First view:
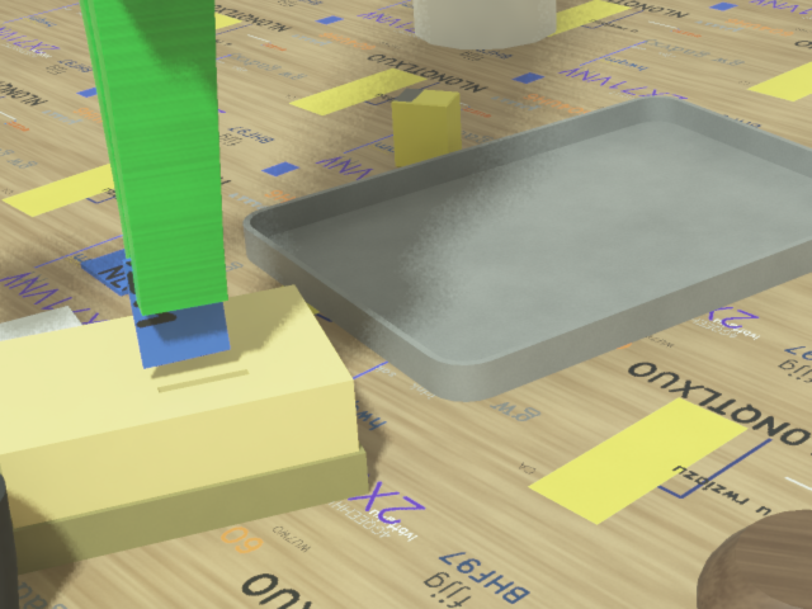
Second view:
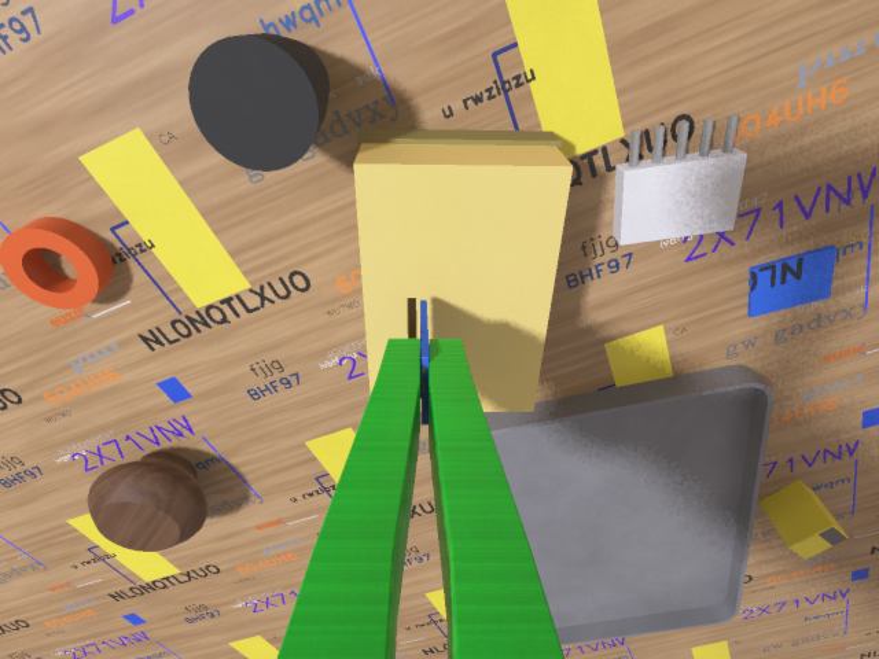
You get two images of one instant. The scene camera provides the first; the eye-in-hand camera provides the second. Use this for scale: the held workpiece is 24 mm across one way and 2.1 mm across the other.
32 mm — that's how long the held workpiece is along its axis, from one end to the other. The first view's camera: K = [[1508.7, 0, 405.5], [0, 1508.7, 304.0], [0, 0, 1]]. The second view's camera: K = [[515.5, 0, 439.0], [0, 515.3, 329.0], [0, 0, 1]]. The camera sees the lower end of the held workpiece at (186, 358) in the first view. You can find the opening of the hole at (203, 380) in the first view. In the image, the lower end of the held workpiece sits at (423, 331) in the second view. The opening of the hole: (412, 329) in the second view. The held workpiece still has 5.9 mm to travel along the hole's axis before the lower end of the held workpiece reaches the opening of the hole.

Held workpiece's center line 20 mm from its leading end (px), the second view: (424, 367)
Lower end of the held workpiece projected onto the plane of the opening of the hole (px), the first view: (189, 376)
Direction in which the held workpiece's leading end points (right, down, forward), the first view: [0.09, 0.89, 0.45]
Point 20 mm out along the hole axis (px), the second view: (410, 365)
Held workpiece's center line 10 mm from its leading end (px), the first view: (181, 325)
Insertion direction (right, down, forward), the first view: [0.05, 0.89, 0.46]
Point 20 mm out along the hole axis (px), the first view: (195, 315)

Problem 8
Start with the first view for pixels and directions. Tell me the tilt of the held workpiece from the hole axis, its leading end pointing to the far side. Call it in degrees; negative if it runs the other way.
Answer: -1
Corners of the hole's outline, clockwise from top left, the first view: (156, 387), (247, 369), (249, 374), (159, 393)

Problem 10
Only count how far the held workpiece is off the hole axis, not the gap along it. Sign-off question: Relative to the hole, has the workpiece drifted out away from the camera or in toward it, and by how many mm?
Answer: Out away from the camera, 3.4 mm

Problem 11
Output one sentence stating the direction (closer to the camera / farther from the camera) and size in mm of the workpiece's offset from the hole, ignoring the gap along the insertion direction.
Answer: The workpiece is 3.4 mm farther from the camera.
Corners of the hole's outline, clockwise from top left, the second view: (406, 298), (416, 298), (416, 359), (408, 359)

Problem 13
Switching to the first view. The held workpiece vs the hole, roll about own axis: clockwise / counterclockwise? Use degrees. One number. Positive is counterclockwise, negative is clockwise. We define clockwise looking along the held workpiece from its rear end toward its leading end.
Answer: 0
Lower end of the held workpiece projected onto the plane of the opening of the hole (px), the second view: (423, 322)

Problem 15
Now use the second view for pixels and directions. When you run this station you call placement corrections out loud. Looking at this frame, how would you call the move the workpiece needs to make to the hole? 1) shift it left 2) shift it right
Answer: 1

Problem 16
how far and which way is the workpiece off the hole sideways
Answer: 3.8 mm right
